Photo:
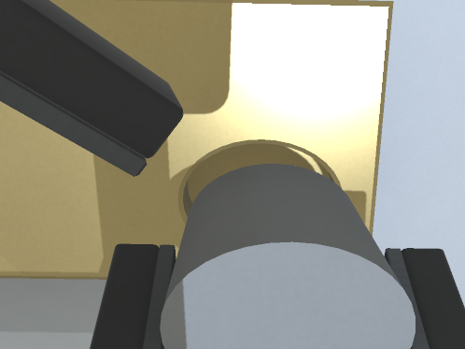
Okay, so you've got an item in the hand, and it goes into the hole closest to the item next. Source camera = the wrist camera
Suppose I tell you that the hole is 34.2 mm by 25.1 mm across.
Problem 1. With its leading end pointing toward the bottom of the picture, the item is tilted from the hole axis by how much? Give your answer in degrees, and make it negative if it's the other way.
0
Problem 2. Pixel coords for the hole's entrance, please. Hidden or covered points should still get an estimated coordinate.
[260, 201]
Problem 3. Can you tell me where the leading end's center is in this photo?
[272, 224]
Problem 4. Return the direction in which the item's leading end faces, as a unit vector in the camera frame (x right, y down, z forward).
[-0.02, -0.36, 0.93]
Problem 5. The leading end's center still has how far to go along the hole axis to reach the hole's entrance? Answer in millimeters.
Hard to tell from nearly end-on: about 5 to 20 mm. A side view would settle it.
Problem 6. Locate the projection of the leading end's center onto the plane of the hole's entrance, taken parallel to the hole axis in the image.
[269, 200]
